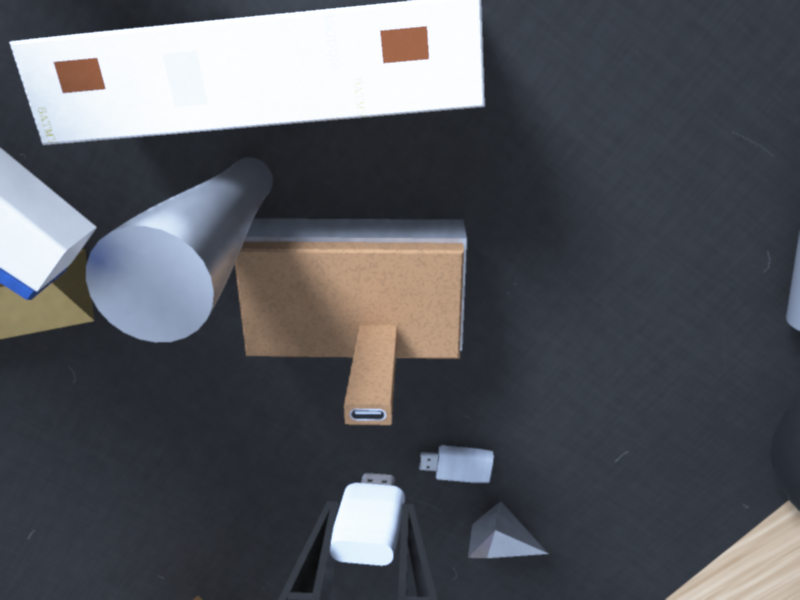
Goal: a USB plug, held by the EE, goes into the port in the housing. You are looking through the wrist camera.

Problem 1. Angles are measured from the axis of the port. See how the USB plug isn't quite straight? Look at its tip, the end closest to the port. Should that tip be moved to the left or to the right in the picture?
Left
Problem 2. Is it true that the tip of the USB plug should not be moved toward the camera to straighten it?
No
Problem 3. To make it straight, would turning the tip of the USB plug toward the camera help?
Yes
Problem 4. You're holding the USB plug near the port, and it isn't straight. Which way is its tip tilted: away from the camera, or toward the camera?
away
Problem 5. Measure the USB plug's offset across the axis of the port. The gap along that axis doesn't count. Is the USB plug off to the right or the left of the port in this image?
The right
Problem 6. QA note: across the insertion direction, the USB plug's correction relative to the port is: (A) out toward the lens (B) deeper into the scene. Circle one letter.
A
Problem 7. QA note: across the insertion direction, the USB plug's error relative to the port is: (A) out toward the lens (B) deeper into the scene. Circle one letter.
B
